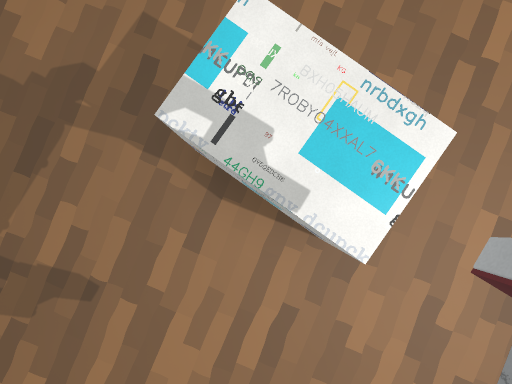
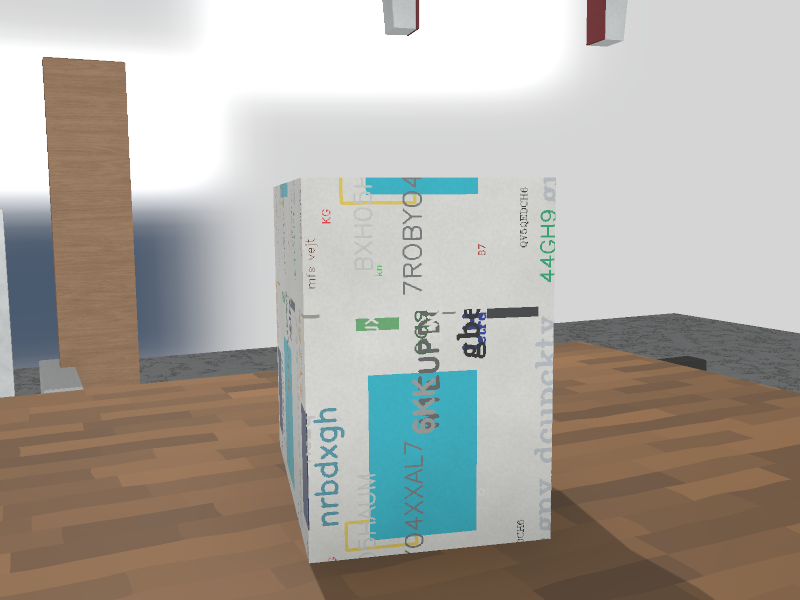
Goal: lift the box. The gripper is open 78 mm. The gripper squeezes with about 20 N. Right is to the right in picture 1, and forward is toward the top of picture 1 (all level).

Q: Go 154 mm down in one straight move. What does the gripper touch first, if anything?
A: The box
